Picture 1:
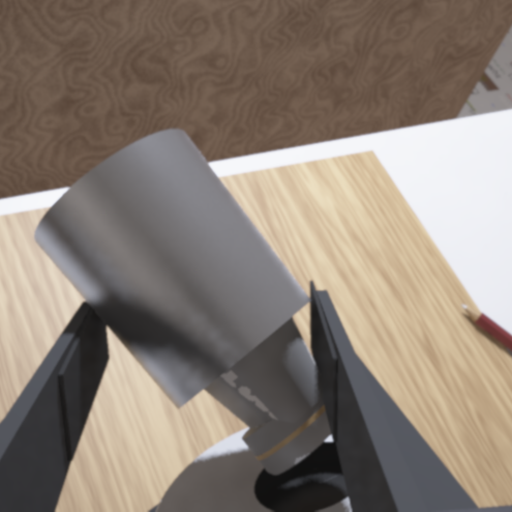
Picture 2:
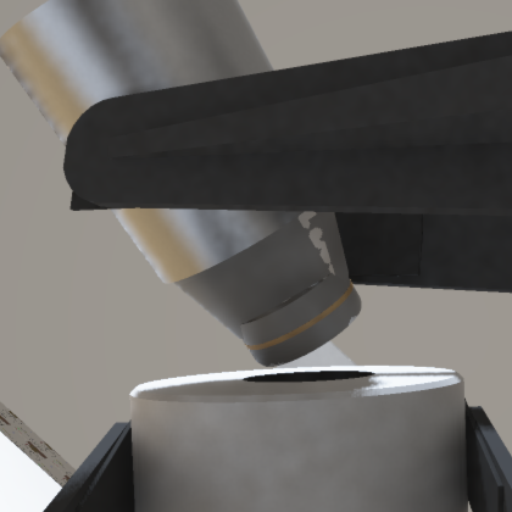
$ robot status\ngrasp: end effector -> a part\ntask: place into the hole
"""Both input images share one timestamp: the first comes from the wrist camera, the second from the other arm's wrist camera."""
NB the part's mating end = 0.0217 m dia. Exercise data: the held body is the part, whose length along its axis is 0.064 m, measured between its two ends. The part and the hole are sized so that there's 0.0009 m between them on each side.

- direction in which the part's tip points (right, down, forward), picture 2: [0.46, 0.83, 0.32]
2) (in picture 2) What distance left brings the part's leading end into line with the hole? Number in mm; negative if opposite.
+0.6
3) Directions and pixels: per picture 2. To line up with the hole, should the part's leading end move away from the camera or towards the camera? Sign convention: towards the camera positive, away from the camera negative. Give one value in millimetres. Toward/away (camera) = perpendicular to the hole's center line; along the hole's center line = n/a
+2.2
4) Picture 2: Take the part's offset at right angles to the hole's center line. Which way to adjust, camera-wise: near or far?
Near.
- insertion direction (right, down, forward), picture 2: [0.03, 1.00, 0.03]
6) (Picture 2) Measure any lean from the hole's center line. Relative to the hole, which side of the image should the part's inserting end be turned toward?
Left
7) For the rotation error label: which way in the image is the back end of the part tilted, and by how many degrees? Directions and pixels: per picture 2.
Left, 28°
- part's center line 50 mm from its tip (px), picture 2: (154, 77)
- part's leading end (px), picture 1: (313, 438)
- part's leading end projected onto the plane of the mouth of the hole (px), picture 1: (321, 471)
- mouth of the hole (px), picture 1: (311, 475)
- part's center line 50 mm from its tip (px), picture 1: (156, 241)
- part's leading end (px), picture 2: (311, 333)
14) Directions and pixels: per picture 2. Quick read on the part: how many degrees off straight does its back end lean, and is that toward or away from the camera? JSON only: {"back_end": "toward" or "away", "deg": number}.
{"back_end": "toward", "deg": 16}
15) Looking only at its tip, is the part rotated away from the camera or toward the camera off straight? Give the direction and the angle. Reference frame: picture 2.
Away from the camera, 16°
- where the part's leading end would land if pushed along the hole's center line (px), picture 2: (312, 374)
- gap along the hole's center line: 7.5 mm
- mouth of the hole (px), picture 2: (309, 376)
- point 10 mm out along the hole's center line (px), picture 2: (307, 319)
